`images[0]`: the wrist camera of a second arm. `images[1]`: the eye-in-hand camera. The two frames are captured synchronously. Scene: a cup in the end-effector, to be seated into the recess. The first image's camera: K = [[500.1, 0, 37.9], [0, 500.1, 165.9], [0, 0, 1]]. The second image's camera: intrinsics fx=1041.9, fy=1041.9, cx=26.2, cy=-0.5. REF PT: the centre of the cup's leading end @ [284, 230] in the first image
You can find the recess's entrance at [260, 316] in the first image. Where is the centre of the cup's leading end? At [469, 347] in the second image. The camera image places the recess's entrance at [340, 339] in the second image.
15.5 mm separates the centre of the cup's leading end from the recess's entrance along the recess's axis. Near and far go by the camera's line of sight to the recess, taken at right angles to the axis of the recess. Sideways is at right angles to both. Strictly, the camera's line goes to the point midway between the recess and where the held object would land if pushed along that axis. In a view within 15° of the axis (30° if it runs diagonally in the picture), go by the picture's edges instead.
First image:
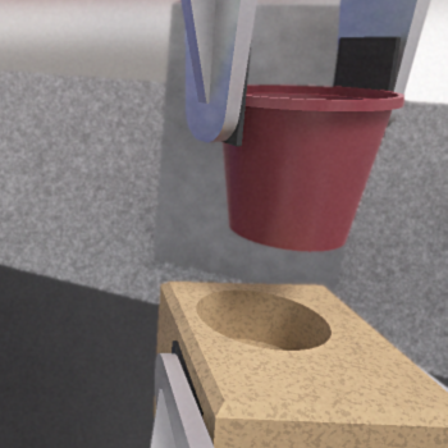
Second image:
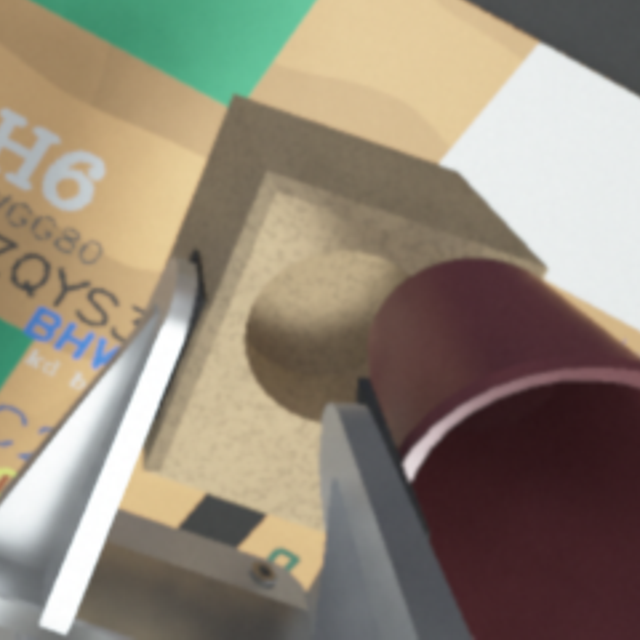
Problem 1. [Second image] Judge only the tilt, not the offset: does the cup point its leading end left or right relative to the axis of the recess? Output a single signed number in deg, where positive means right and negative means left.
2
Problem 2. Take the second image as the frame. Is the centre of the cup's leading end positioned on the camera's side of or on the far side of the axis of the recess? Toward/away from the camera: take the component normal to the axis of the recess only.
camera's side
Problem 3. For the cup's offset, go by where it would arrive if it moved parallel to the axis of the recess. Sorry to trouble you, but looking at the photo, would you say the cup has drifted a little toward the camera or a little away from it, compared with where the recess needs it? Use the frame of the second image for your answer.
toward
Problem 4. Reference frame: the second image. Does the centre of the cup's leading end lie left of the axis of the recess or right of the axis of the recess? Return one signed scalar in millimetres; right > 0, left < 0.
13.9
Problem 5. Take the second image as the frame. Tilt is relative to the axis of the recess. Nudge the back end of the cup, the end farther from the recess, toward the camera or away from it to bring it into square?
Toward the camera
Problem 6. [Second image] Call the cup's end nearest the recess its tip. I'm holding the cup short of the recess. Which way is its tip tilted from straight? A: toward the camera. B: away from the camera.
A
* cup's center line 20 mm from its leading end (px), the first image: [295, 144]
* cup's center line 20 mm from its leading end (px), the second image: [533, 458]
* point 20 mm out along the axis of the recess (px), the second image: [378, 426]
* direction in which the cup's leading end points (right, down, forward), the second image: [0.09, -0.24, 0.97]
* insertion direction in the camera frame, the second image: [0.07, -0.20, 0.98]
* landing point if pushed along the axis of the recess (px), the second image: [429, 287]
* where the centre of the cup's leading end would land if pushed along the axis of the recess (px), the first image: [278, 294]
